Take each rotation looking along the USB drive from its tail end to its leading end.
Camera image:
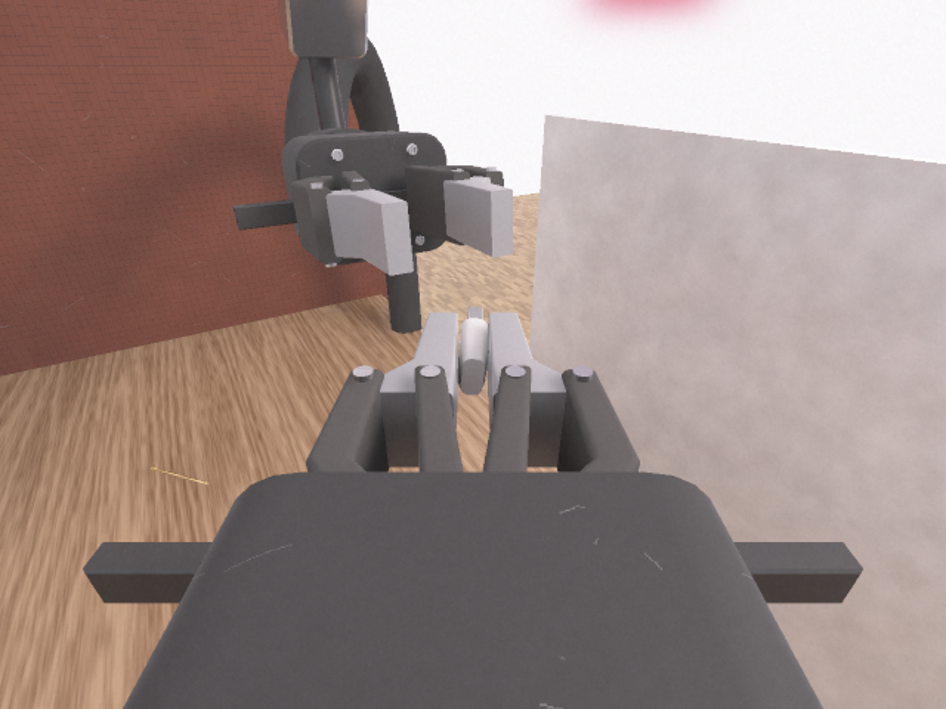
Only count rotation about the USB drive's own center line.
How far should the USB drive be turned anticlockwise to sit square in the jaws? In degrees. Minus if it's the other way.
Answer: 6
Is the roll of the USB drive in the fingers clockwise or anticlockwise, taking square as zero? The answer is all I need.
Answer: clockwise
